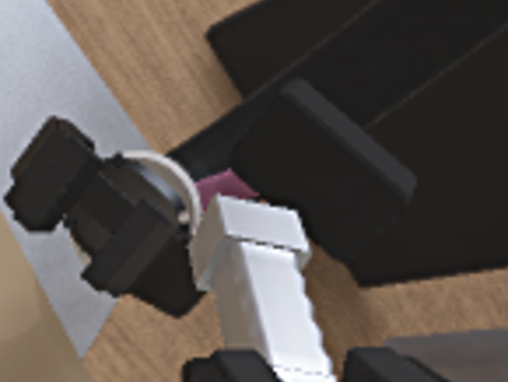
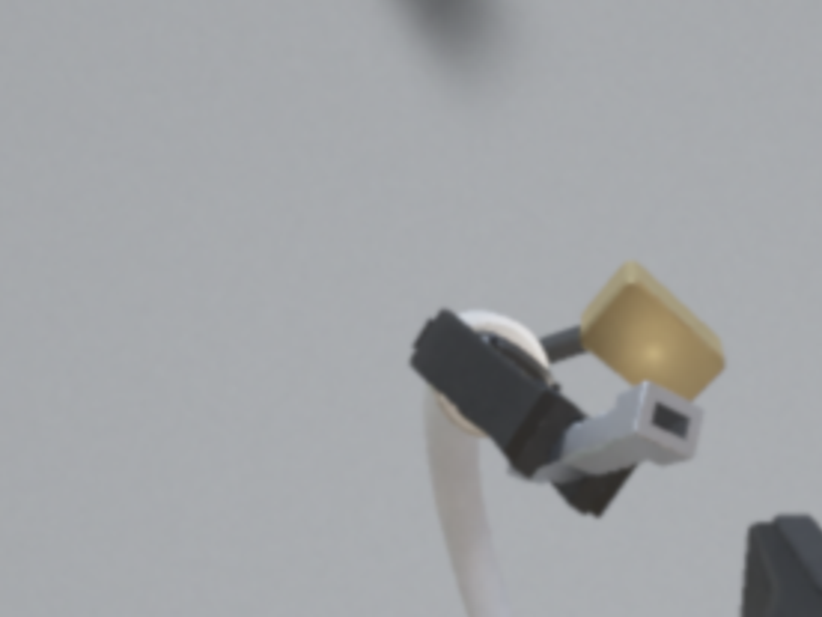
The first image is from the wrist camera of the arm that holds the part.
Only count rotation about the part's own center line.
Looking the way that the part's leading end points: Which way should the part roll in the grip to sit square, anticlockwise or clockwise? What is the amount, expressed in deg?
13° anticlockwise

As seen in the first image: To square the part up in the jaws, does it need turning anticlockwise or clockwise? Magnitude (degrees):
13° anticlockwise
